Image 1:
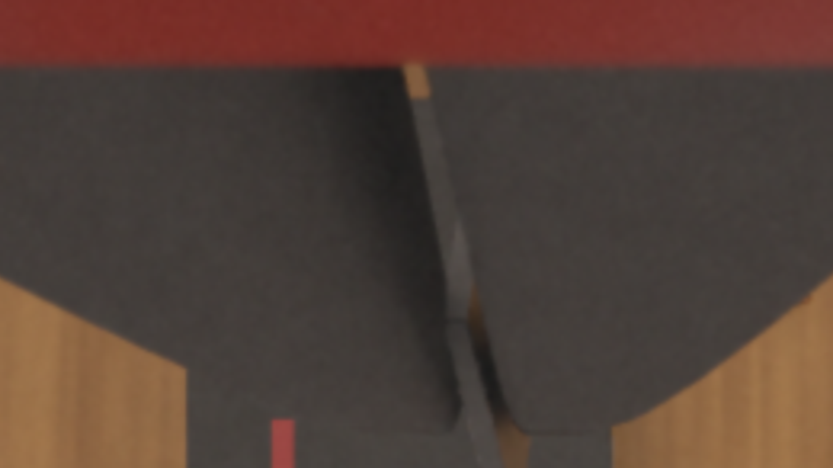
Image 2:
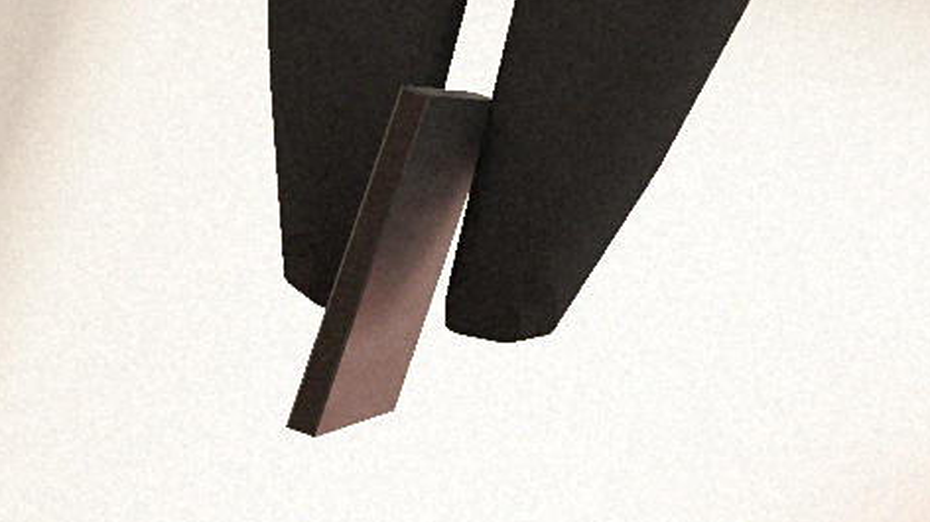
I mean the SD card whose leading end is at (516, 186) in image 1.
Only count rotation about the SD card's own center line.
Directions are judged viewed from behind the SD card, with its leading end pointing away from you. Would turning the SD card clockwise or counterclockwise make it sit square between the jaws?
clockwise
